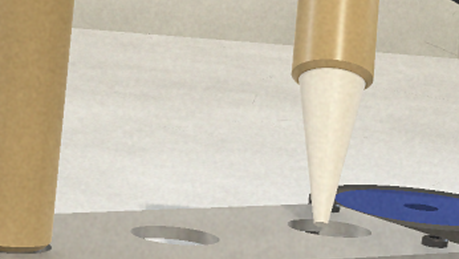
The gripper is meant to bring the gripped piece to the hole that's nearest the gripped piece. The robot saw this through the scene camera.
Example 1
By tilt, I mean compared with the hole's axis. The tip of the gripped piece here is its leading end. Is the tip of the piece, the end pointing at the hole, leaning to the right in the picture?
Yes
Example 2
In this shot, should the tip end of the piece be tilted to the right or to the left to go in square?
It should be tilted to the left.
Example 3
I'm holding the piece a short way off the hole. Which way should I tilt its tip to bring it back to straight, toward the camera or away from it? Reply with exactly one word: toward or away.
away
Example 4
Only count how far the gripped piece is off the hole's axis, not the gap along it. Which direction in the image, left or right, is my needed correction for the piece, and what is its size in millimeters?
Right, 1.6 mm
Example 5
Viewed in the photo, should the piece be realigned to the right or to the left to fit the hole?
Right
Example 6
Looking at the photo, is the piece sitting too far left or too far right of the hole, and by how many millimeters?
Too far left, 1.6 mm
